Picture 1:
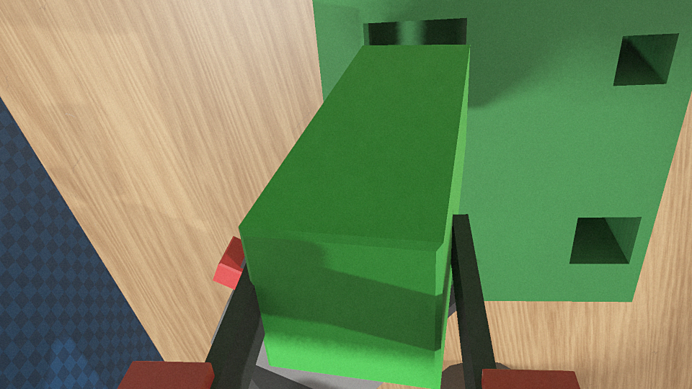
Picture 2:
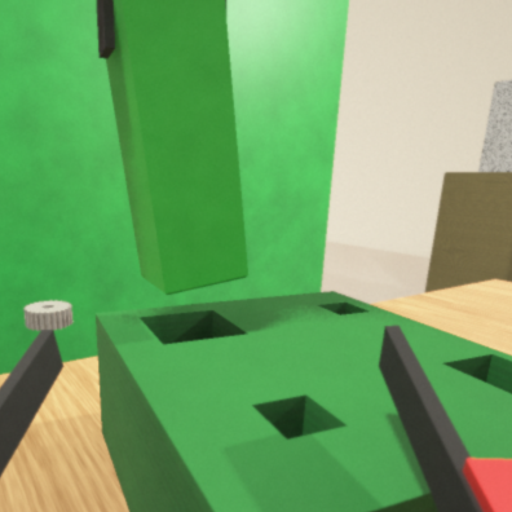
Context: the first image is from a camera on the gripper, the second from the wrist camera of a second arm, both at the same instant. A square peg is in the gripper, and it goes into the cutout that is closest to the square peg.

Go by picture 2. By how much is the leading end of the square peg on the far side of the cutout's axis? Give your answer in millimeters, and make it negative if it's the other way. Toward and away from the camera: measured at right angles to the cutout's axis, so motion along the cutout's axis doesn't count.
-1.0

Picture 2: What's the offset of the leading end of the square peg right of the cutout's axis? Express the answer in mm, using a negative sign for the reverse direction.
0.4

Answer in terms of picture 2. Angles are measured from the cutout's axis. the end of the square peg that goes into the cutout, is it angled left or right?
right

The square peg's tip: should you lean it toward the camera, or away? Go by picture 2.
toward

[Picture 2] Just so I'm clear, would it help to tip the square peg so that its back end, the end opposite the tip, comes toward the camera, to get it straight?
No
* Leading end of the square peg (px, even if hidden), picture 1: [415, 94]
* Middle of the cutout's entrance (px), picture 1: [414, 70]
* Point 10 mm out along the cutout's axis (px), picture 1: [415, 79]
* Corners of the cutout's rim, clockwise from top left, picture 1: [362, 23], [467, 17], [463, 114], [368, 117]
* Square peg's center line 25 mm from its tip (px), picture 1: [407, 121]
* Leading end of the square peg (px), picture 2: [192, 278]
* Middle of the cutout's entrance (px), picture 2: [190, 325]
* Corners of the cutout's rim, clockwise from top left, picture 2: [138, 317], [212, 309], [248, 334], [163, 344]
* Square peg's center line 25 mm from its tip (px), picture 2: [185, 225]
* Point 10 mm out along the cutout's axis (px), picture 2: [191, 305]
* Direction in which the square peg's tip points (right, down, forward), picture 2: [0.12, 0.94, 0.32]
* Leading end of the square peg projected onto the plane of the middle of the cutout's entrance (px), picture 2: [191, 325]
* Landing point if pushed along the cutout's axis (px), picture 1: [415, 72]
